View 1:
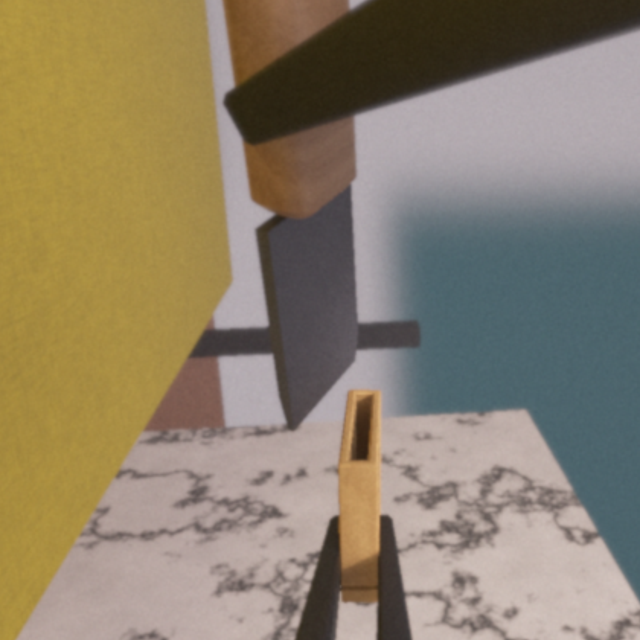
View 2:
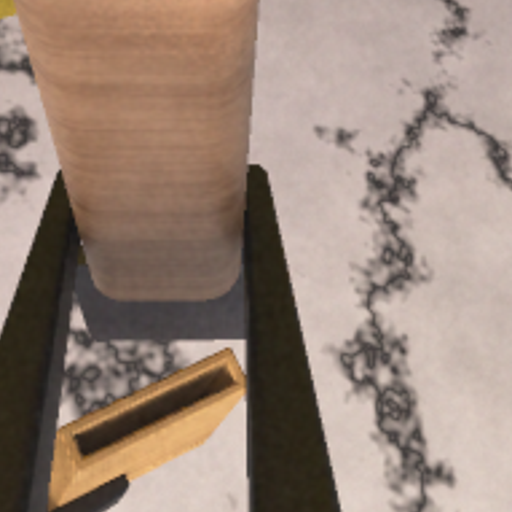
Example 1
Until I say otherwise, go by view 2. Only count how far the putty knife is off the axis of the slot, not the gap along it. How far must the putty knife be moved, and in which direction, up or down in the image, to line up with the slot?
8.8 mm down
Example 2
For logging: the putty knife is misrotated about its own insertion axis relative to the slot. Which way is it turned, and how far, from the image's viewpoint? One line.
clockwise 27 degrees
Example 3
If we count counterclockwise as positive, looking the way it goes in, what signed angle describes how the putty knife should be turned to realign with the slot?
27°
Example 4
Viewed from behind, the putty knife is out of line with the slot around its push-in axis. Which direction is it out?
Clockwise
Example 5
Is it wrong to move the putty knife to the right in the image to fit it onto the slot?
Yes
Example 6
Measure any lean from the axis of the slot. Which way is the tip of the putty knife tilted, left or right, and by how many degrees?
Right, 13 degrees
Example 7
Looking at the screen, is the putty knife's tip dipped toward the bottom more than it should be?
No
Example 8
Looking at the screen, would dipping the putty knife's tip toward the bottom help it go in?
Yes
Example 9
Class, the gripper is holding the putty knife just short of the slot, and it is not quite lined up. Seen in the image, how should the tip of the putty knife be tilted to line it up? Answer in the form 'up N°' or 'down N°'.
down 6°
